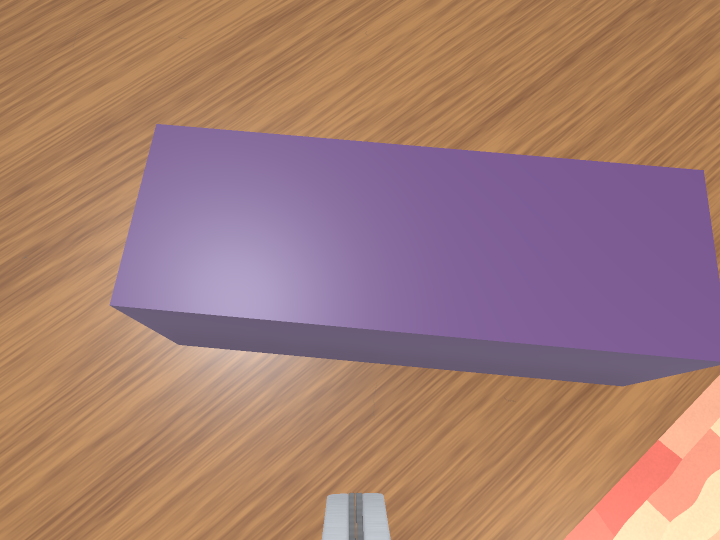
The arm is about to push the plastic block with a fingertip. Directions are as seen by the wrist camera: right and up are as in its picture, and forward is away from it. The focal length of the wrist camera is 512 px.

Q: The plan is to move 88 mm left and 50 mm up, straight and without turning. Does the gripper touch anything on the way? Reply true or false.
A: false
